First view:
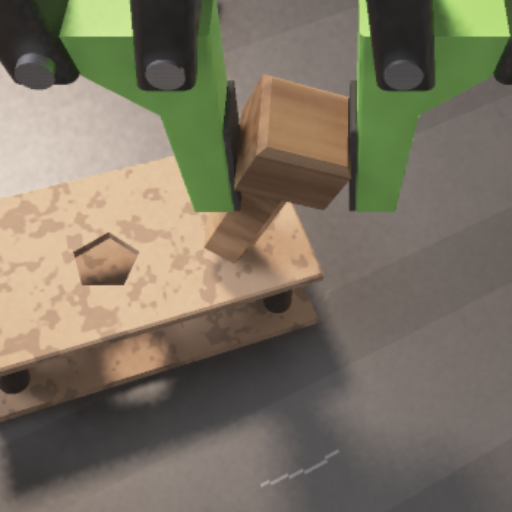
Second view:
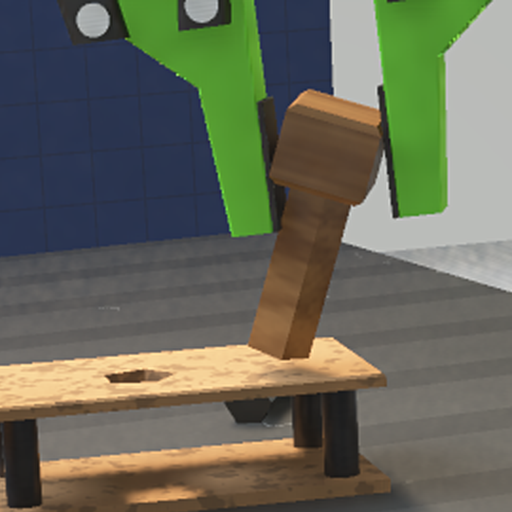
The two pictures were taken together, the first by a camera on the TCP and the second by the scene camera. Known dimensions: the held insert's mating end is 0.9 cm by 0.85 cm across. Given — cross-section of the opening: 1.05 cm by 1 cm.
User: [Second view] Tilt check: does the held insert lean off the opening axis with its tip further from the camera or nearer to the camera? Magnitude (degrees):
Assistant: further, 8 degrees
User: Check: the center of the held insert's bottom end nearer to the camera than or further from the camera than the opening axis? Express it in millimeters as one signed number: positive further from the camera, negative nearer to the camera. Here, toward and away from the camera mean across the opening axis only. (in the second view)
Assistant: -0.1
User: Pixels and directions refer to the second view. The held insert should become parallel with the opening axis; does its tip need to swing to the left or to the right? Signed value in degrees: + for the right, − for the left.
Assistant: 17
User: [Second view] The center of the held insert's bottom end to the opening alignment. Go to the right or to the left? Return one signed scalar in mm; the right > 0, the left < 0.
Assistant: -19.6
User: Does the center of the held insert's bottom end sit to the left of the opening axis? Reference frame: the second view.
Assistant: no
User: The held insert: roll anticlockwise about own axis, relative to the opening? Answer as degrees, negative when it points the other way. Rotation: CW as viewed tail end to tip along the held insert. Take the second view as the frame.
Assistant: -21
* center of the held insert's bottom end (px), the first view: [228, 237]
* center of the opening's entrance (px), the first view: [105, 260]
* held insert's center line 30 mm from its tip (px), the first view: [294, 142]
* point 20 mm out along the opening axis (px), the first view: [91, 188]
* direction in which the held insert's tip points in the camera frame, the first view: [-0.39, 0.51, 0.77]
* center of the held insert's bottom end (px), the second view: [276, 348]
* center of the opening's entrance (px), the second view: [138, 376]
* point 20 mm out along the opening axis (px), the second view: [130, 235]
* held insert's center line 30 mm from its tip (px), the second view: [332, 146]
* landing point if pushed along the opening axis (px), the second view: [277, 369]
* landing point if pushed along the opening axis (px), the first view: [228, 246]
